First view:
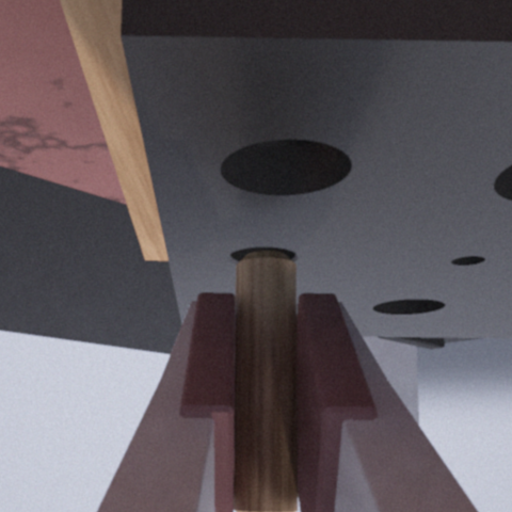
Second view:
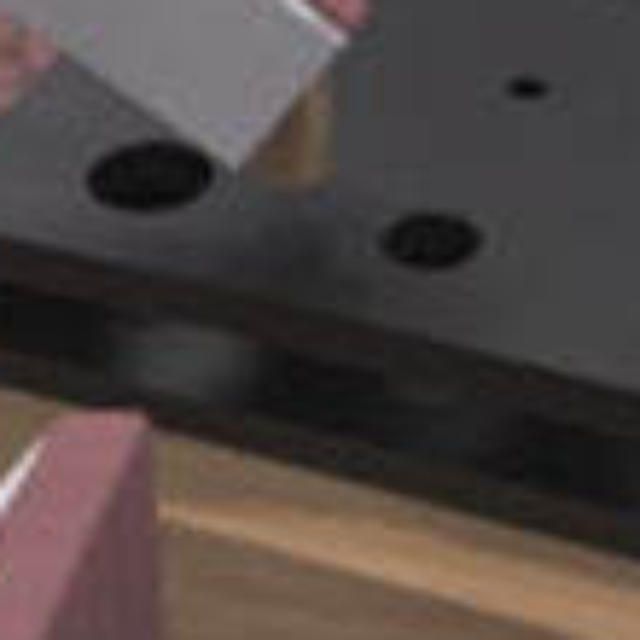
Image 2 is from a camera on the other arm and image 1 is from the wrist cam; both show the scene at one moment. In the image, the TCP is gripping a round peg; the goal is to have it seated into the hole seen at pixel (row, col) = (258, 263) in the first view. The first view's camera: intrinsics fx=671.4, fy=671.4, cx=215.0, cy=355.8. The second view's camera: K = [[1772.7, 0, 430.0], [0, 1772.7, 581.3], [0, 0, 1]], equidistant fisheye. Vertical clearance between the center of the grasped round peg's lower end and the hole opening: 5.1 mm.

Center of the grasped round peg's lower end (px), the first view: (266, 257)
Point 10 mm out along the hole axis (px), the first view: (262, 313)
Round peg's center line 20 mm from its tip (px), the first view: (265, 390)
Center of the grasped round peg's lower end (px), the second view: (289, 175)
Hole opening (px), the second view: (430, 238)
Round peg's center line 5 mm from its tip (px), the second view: (288, 139)
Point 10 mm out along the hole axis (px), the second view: (431, 166)
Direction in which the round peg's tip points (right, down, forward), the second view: [-0.02, 0.68, 0.73]
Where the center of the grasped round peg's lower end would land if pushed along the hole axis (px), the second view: (291, 211)
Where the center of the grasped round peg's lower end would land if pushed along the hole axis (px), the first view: (266, 224)
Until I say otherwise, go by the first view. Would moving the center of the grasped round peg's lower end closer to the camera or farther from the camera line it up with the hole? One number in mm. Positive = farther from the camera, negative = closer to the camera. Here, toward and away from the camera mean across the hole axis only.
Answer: 17.0
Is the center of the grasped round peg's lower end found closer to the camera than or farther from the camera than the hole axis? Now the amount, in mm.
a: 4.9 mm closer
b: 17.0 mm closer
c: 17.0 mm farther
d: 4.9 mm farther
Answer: b
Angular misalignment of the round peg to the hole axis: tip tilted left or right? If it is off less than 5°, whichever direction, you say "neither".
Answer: neither
